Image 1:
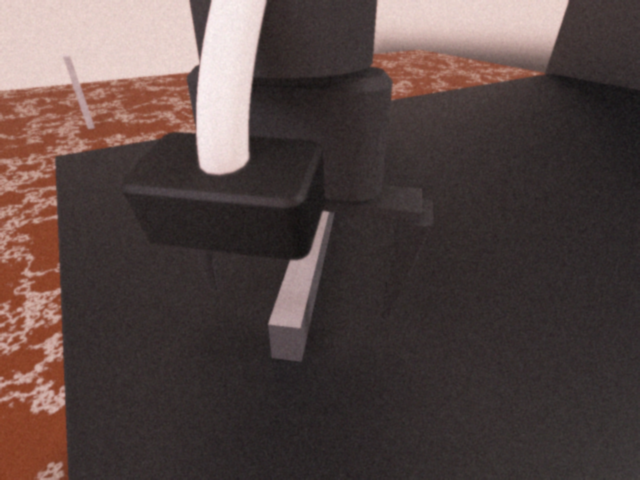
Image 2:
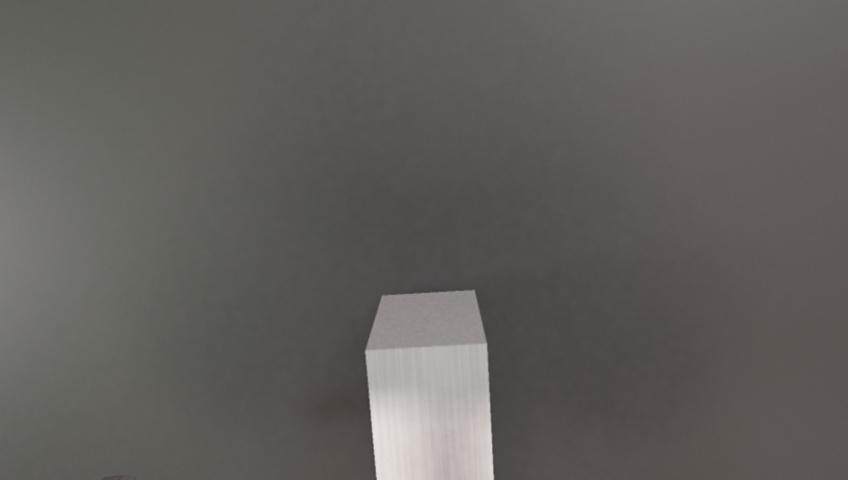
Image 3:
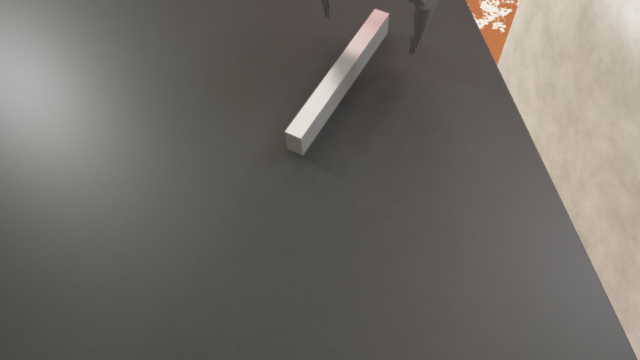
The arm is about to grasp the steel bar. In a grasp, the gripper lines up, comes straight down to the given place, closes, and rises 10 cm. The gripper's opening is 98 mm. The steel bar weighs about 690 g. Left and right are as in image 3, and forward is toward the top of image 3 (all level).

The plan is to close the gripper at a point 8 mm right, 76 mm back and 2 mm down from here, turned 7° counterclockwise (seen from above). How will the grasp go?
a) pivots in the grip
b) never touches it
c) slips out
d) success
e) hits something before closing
e
